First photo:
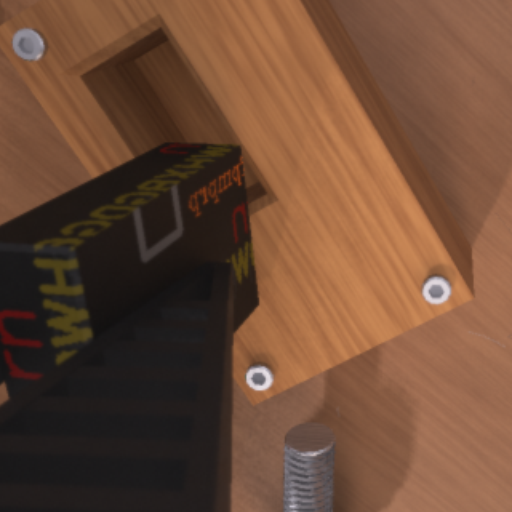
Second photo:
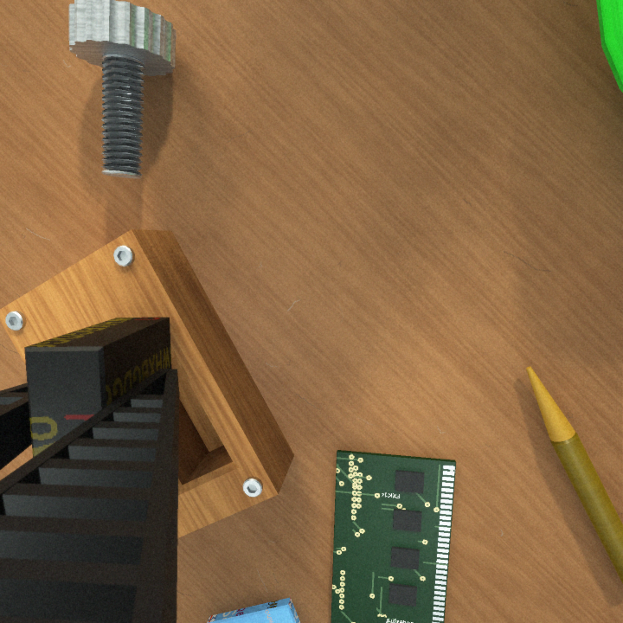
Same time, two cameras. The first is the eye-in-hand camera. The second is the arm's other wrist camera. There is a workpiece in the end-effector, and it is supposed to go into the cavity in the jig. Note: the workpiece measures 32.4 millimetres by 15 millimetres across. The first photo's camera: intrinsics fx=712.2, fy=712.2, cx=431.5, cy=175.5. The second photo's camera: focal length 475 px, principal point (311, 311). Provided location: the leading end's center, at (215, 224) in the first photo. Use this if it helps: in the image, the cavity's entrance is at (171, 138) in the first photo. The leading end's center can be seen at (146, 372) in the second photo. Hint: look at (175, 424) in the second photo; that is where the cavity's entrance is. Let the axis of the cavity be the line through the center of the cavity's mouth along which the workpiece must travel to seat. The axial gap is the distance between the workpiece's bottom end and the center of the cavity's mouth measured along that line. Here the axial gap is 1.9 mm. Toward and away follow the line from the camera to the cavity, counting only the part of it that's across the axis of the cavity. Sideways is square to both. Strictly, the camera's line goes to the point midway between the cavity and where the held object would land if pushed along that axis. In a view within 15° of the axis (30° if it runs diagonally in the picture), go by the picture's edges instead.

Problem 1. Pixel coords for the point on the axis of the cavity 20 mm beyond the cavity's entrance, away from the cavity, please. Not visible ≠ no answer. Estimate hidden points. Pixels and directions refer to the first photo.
(123, 167)

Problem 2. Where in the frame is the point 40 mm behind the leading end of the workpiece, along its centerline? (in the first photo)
(77, 333)

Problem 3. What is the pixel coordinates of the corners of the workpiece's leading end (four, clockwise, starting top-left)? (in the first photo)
(171, 145), (239, 147), (257, 299), (194, 294)

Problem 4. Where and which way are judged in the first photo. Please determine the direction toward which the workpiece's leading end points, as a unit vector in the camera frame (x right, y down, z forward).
[0.20, -0.32, 0.93]

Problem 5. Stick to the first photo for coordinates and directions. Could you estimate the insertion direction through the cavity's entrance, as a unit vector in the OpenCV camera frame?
[0.03, -0.28, 0.96]

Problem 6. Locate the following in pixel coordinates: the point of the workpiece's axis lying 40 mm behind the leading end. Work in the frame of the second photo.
(83, 418)

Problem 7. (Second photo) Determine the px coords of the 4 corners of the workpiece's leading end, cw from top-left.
(120, 319), (167, 319), (172, 423), (126, 423)

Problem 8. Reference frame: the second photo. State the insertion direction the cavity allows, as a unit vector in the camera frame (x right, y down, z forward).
[0.15, -0.15, 0.98]

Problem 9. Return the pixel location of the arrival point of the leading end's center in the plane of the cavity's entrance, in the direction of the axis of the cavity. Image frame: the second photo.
(149, 370)

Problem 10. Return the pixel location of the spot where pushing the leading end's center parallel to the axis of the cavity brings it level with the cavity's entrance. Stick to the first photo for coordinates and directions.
(218, 220)

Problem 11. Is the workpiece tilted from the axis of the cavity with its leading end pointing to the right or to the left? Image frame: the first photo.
right

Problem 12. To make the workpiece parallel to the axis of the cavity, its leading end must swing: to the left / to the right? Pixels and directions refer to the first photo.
left

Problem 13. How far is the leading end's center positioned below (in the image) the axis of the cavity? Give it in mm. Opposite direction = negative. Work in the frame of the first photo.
16.3

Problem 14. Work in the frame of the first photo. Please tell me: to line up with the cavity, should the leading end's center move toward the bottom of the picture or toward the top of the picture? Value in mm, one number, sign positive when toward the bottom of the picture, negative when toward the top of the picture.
-16.3

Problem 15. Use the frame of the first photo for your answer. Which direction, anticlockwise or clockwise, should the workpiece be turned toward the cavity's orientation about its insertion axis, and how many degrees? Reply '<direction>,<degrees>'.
anticlockwise,27.7

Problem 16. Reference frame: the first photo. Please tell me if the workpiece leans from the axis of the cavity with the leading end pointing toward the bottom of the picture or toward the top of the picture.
up

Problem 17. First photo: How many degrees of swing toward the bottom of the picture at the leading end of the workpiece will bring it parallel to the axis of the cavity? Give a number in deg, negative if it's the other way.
2.5

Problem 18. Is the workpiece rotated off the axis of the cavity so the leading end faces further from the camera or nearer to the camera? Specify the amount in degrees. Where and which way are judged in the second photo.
further, 9.0°
